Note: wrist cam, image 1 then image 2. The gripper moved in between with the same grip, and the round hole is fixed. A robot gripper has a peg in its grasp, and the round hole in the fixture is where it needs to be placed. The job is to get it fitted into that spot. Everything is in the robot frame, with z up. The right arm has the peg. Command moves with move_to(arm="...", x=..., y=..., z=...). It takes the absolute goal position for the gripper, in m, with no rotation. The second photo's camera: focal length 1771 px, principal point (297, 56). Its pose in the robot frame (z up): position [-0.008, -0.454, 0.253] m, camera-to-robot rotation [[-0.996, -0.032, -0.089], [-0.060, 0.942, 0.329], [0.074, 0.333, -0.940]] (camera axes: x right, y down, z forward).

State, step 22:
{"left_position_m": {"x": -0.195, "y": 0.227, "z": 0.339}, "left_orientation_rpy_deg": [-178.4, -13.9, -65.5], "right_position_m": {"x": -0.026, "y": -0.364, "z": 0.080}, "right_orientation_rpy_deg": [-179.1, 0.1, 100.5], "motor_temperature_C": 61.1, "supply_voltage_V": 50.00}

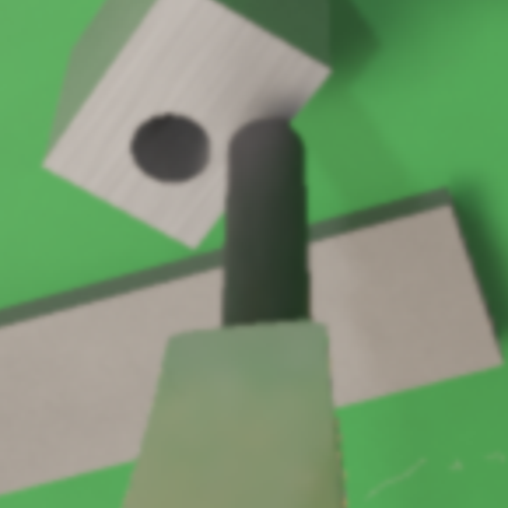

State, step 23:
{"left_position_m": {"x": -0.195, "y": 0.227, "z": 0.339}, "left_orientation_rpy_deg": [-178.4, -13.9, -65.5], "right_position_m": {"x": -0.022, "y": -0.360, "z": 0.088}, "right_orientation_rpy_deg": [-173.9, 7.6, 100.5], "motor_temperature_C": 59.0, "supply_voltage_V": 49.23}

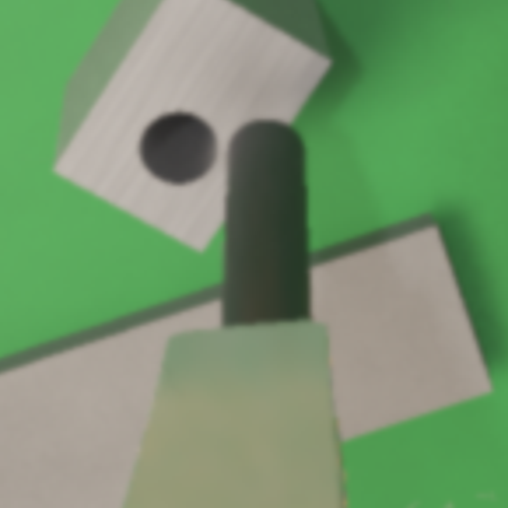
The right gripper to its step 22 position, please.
move_to(arm="right", x=-0.026, y=-0.364, z=0.080)
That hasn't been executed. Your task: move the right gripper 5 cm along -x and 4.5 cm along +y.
move_to(arm="right", x=-0.072, y=-0.315, z=0.088)
